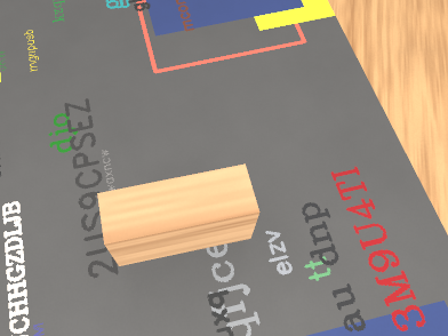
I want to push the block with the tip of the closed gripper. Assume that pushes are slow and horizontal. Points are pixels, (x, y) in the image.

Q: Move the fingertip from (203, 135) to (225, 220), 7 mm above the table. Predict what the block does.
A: It slides, and turns clockwise by about 45° (seen from above).
